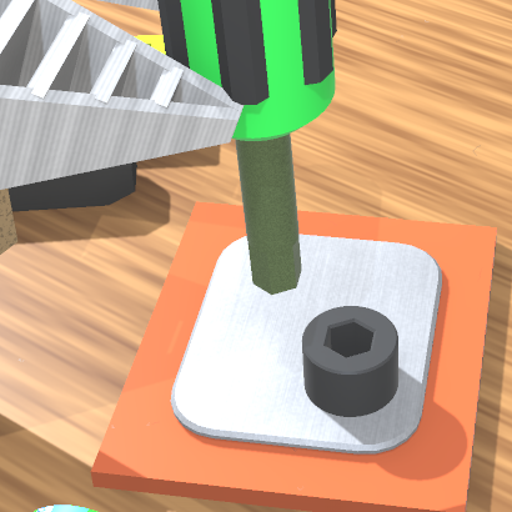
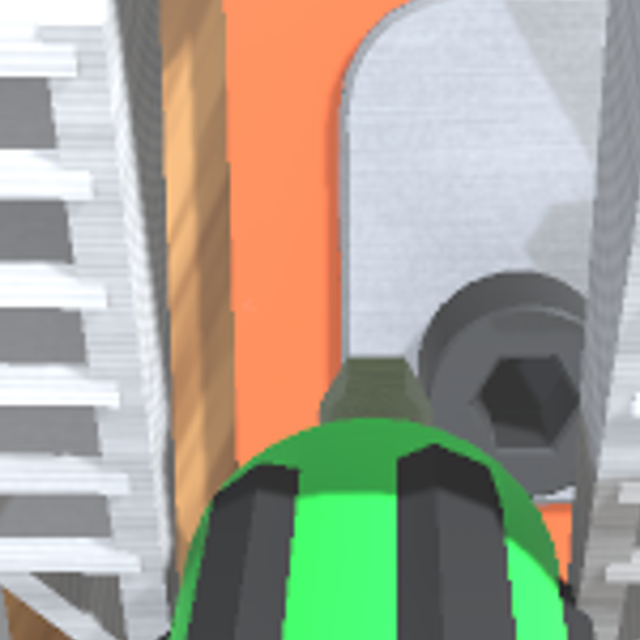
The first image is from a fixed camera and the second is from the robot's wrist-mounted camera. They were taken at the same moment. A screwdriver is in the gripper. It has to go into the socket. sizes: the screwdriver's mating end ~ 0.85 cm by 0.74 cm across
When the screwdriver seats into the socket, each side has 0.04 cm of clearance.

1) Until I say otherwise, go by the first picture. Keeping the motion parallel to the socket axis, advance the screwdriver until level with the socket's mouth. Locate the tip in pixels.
(284, 389)

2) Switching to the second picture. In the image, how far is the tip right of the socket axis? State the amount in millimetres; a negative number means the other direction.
-12

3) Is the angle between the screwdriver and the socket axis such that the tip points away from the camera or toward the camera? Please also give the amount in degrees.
Away, 2°

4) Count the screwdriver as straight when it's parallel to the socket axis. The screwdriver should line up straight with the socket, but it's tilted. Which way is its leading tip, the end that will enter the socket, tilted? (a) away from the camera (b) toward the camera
a

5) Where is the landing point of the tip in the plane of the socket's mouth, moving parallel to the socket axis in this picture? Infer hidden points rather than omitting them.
(362, 303)

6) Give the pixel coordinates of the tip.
(375, 401)

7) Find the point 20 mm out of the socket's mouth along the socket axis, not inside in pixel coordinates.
(550, 486)

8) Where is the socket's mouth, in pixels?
(526, 405)

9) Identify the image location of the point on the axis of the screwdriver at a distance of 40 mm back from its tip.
(371, 602)

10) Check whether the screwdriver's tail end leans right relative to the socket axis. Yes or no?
No

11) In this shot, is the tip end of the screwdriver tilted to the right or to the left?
It's tilted to the right.

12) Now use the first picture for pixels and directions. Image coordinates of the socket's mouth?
(350, 337)

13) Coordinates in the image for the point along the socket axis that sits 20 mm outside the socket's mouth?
(347, 255)

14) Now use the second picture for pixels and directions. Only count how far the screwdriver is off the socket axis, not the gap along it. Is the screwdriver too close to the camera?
Yes.

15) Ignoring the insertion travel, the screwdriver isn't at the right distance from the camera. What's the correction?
Move it farther from the camera.

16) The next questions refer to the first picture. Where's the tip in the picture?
(277, 278)

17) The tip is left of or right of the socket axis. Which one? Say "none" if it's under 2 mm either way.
Left
